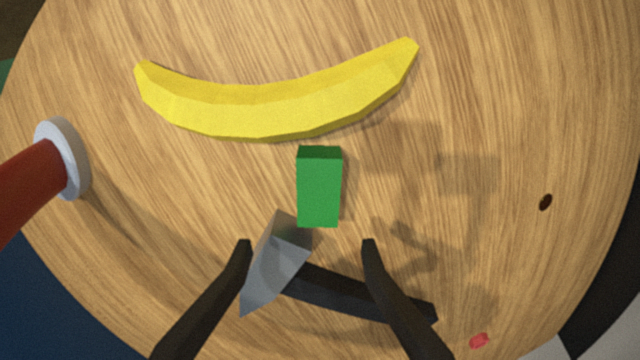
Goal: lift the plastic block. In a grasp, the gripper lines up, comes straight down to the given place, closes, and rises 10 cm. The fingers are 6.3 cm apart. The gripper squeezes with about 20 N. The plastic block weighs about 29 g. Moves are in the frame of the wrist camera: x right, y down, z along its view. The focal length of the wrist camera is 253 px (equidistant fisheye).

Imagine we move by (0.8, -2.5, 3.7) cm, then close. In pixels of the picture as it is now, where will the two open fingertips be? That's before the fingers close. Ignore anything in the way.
(275, 199) and (364, 198)

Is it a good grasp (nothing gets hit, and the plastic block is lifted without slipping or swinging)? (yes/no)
yes
